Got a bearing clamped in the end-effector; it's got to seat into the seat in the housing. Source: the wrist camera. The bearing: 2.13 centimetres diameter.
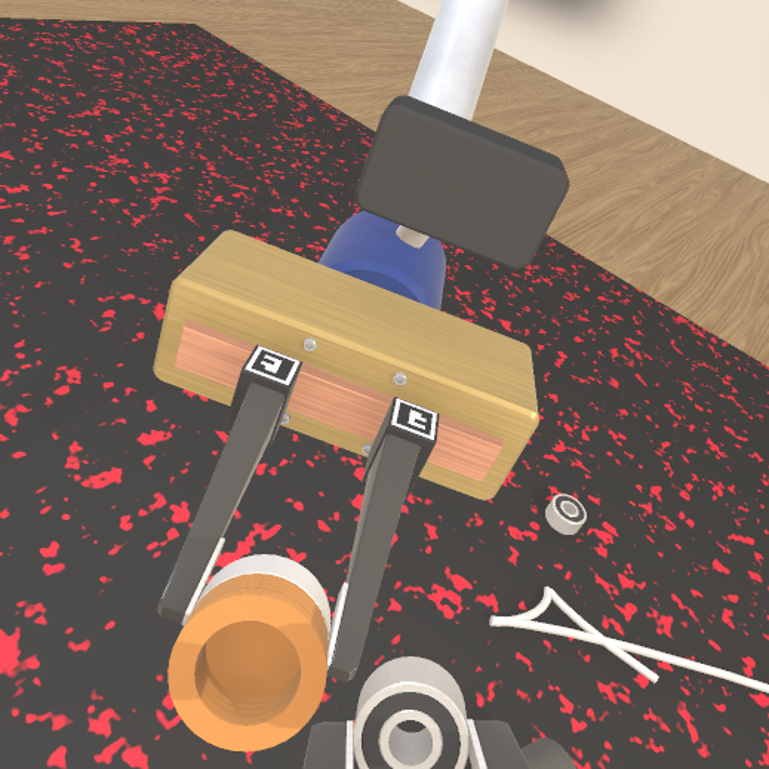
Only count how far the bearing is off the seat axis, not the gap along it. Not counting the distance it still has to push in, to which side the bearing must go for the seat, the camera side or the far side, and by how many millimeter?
To the camera side, 1.0 mm.

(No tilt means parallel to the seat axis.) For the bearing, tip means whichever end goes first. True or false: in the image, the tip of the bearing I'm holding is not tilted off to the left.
True

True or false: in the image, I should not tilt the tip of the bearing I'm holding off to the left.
False

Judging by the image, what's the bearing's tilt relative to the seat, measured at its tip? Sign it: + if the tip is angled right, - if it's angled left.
6°

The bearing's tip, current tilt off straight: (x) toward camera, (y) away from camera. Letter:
y

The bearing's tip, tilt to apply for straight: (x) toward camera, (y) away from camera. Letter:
x

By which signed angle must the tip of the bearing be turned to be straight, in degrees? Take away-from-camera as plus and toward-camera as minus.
-3°

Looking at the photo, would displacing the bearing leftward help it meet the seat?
Yes
